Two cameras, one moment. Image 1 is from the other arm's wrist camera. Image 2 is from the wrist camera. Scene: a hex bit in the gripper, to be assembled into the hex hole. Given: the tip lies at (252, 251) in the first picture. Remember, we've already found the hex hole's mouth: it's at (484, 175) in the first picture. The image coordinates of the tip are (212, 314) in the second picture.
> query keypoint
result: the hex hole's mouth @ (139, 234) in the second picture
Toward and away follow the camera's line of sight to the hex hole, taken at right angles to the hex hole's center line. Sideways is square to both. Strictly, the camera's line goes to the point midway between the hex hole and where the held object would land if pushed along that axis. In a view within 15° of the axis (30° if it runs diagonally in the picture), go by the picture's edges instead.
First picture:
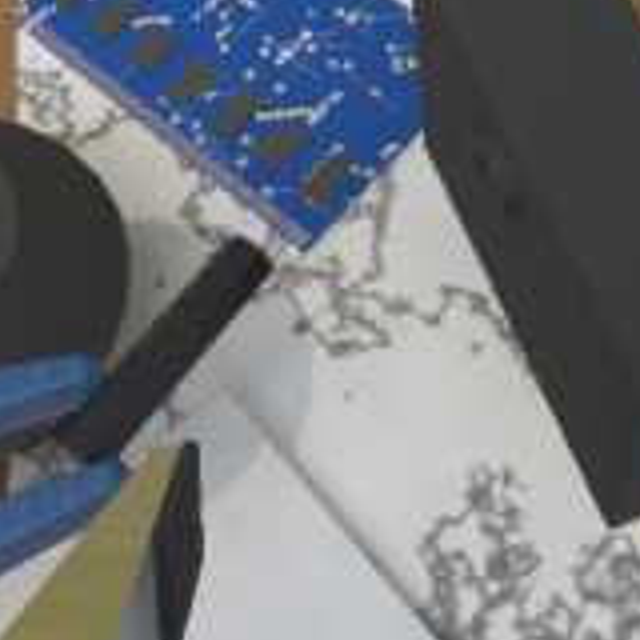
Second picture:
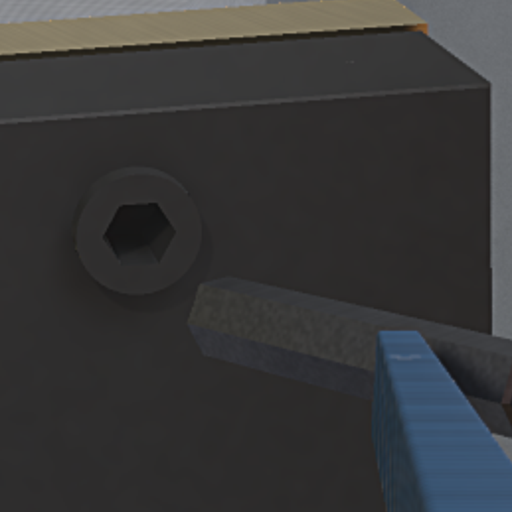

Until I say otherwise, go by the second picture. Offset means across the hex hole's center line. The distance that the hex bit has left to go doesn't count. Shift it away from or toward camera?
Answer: Away

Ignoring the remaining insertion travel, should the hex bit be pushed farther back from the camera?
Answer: Yes.

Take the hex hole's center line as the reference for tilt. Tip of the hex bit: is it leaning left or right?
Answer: Left.

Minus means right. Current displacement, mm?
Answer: -2.2 mm

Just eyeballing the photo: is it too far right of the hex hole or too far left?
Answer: It's too far right.
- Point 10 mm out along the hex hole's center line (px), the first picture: (412, 203)
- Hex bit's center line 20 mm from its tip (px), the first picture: (146, 375)
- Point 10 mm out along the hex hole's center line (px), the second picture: (159, 271)
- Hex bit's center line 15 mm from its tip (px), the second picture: (347, 347)
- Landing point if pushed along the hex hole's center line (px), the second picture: (139, 194)
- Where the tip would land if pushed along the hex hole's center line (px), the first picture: (484, 160)

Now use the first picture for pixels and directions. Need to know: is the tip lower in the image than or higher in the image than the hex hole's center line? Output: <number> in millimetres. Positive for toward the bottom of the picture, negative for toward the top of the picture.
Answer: -1.7

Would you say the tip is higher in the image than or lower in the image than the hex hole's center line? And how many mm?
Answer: 1.7 mm higher
